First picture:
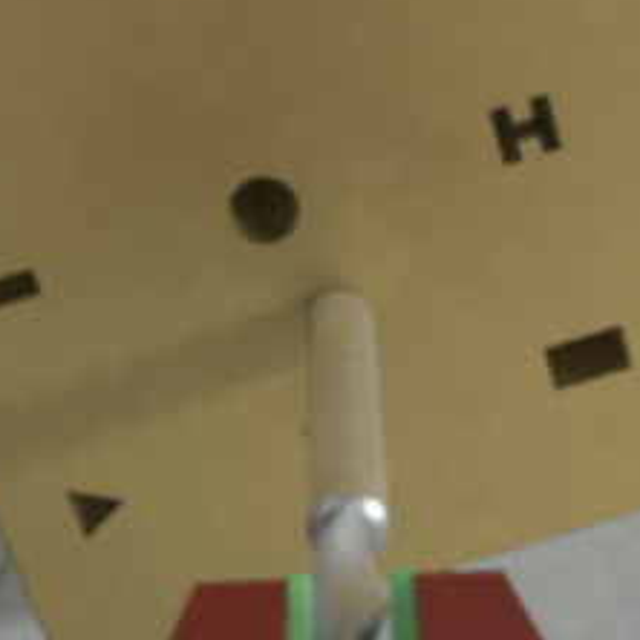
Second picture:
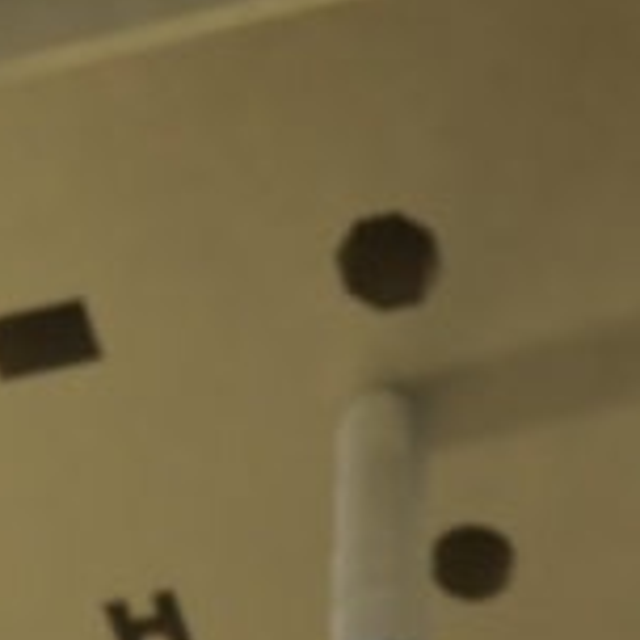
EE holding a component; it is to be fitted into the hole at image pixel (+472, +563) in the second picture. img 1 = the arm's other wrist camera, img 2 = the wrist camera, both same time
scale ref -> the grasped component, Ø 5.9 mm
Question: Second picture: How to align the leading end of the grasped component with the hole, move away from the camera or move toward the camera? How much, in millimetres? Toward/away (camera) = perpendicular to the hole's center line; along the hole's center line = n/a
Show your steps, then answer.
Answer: The second picture: leading end at (383, 428), hole at (472, 563)
The first picture: leading end at (339, 318), hole at (263, 210)
Let g be the gap along the axis, d the offset away from the second picture's camera, and s the offset to the right in the second picture
s ≈ -6.9 mm
In the second picture it looks -8.8 mm out along the axis: 0.52 g + 0.85 d + 0.03 s = -8.8
In the first picture it looks 10.3 mm out along the axis: 0.33 g - 0.94 d - 0.09 s = 10.3
Solving: g = 0.2 mm, d = -10.2 mm
Final answer: away, 10.2 mm
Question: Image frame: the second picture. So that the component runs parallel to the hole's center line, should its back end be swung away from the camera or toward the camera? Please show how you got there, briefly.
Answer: Leading end at (383, 428)
20 mm back along its center line: (383, 568)
If it were straight, that would be at (364, 585)
The difference has a component of 18.0 px toward the camera
At about 13.99 px/mm, that's 18.0 / 13.99 = 1.3 mm
Its back end leans asin(1.3 / 20) = 4° that way, so its leading end points away from the camera
Final answer: away
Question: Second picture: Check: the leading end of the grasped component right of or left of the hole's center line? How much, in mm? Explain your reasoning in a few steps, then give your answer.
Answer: Leading end at (383, 428), hole at (472, 563)
Gap along the axis ≈ 0.3 mm
Pushed straight in, it lands at (383, 426)
Its miss has a component of 99.9 px left
Scale that way ≈ 14.45 px/mm
Offset = 99.9 / 14.45 = 6.9 mm
Final answer: left, 6.9 mm
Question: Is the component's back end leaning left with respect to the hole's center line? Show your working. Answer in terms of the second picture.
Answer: Leading end at (383, 428)
20 mm back along its center line: (383, 568)
If it were straight, that would be at (364, 585)
The difference has a component of 17.2 px right
At about 16.34 px/mm, that's 17.2 / 16.34 = 1.1 mm
Its back end leans asin(1.1 / 20) = 3° that way, so its leading end points left
Final answer: no
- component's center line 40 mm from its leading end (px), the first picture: (349, 577)
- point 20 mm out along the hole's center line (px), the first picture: (271, 295)
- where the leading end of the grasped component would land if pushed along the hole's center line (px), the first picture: (339, 317)
